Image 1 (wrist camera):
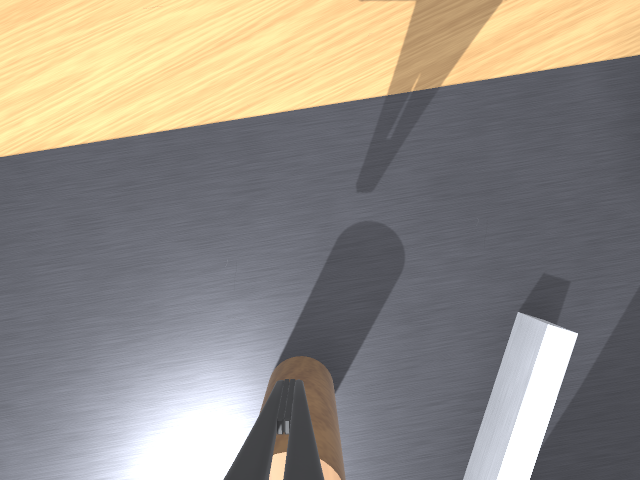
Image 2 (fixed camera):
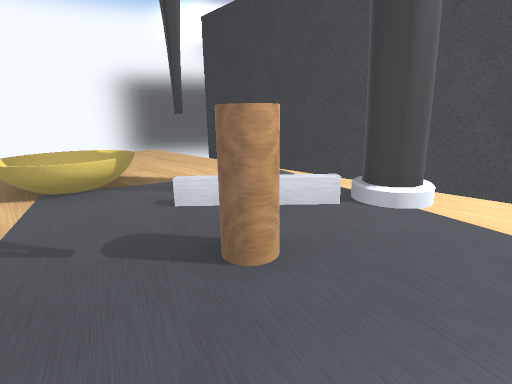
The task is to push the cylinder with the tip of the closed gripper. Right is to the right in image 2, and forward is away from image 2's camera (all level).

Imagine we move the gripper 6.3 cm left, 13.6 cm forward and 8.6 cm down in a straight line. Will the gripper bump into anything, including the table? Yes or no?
No
